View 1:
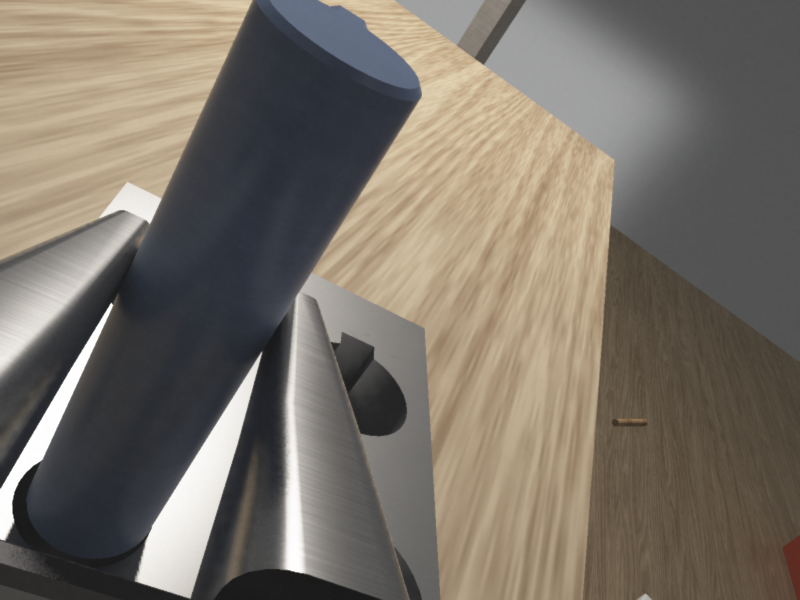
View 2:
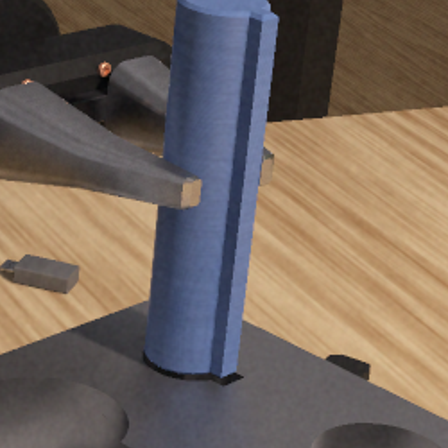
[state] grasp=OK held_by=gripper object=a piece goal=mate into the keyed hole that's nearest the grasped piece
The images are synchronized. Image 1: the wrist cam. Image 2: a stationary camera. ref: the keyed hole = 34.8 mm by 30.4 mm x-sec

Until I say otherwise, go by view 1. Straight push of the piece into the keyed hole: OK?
Yes. It's lined up and straight, so slide it straight in.
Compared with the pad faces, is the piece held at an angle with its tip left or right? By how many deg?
1.1° left
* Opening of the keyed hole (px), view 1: (87, 505)
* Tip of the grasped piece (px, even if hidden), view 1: (92, 505)
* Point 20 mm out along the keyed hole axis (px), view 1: (115, 451)
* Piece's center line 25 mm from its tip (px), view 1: (130, 435)
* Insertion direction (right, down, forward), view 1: [-0.52, 0.72, 0.47]
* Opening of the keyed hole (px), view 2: (189, 358)
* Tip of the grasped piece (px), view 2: (186, 356)
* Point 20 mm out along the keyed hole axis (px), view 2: (195, 302)
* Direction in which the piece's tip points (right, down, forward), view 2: [-0.10, 0.87, 0.49]
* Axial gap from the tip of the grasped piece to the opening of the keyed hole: 1.1 mm
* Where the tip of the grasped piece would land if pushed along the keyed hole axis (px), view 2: (186, 359)
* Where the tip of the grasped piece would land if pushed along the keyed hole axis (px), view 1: (91, 508)
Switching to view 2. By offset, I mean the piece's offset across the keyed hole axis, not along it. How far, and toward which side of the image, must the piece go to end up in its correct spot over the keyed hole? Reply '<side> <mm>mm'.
right 0.9mm
